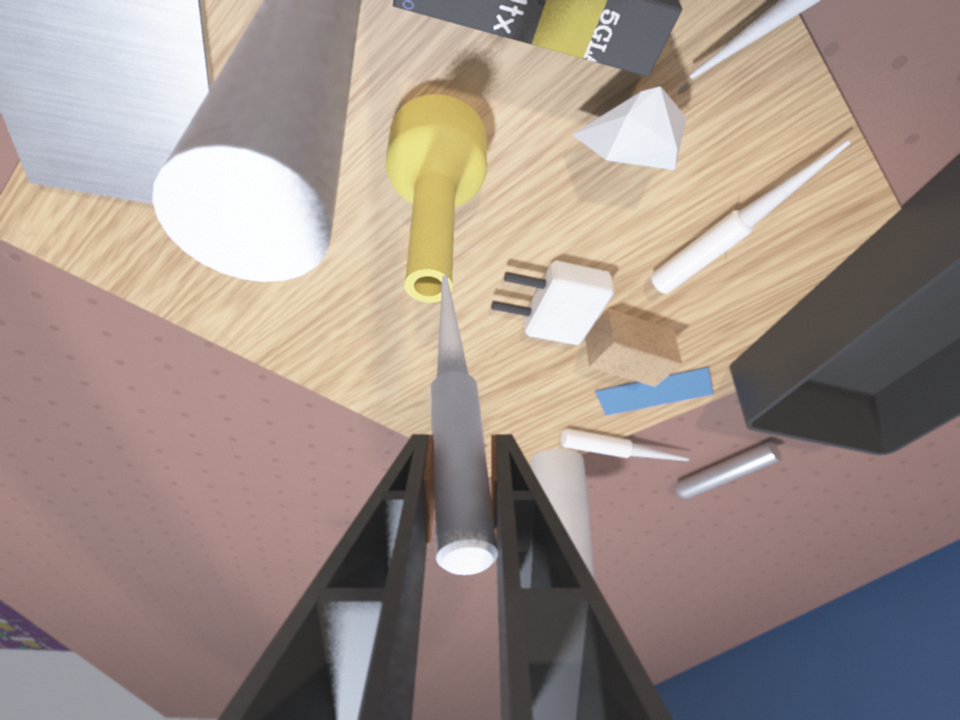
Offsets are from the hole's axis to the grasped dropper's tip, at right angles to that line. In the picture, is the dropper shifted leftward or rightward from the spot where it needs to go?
It's shifted rightward.
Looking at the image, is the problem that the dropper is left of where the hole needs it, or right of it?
It's right of it.
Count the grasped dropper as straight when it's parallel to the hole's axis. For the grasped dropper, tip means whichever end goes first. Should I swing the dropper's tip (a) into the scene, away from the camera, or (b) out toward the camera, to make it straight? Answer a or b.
b
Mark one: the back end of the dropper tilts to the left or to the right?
right
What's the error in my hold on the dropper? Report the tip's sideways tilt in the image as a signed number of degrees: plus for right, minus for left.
-4°
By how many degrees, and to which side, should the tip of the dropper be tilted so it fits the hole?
4° to the right
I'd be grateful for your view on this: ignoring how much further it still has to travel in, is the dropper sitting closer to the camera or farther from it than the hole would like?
closer
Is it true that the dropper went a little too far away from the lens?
No
